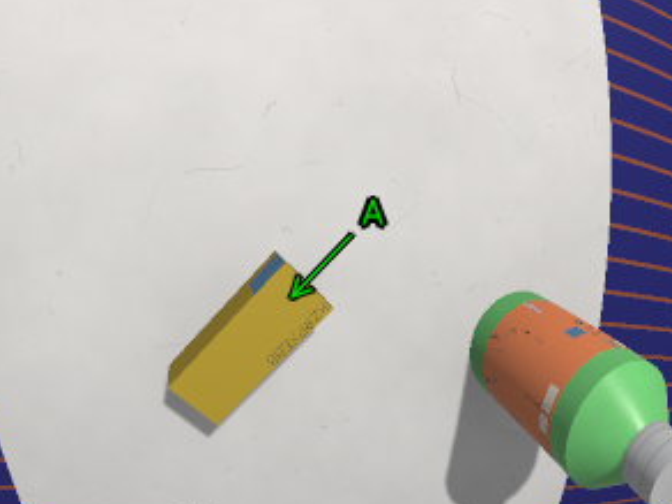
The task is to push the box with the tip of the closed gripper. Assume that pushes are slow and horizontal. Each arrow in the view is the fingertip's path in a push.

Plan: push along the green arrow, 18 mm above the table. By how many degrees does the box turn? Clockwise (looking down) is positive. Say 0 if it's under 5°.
0
